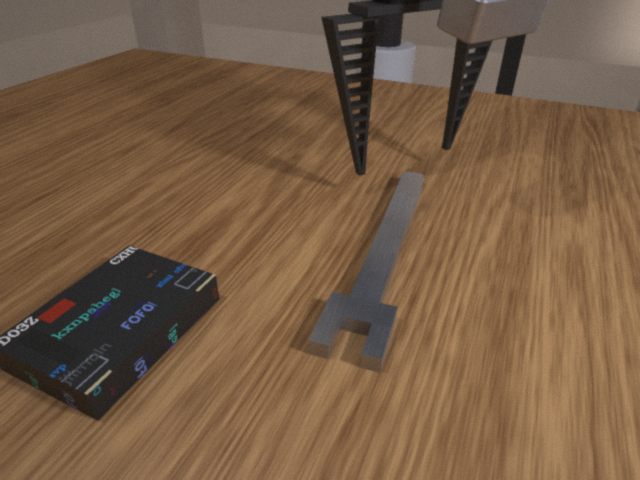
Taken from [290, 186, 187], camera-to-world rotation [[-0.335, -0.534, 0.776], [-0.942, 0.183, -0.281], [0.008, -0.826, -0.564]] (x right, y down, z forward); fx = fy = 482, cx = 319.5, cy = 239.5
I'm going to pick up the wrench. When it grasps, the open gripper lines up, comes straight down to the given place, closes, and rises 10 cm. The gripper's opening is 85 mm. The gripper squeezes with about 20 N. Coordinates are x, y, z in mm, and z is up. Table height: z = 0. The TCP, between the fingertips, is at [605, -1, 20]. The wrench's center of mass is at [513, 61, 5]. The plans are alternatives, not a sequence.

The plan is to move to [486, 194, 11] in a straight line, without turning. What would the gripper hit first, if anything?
The deck of cards

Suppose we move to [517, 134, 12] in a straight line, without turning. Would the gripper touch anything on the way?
Yes

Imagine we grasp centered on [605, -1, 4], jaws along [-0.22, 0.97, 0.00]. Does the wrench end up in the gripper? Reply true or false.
false

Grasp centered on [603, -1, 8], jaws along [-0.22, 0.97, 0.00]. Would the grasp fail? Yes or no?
Yes

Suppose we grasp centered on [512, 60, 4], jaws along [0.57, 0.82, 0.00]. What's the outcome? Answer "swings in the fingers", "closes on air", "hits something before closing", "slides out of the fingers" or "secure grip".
secure grip

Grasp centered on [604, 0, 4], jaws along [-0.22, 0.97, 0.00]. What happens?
A finger catches its edge, and pushes it aside.

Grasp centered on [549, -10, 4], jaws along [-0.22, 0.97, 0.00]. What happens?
A finger hits the wrench on the way in.

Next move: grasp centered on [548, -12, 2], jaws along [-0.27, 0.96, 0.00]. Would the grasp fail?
Yes

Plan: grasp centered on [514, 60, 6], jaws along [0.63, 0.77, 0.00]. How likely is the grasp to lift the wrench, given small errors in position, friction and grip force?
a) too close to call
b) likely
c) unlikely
b
